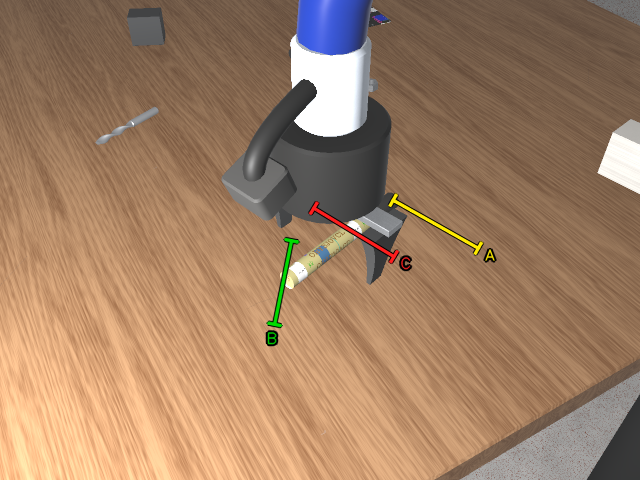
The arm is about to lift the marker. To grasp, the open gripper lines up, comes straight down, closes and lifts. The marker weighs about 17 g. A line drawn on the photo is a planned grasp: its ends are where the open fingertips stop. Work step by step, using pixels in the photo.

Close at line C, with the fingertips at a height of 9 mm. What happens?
Open fingertips: [313, 208] and [393, 256]
Way in: clear.
The fingers overlap it by 7 mm from their tips.
Width at the pads: 15 mm
Once gripped, the pads press on it about 5° from head-on.
Weight: about 17 g
Center of mass: [343, 237], 11 mm horizontally from the middle of where it's gripped
The pads can hold that.
Answer: It's held firmly, and lifts cleanly.
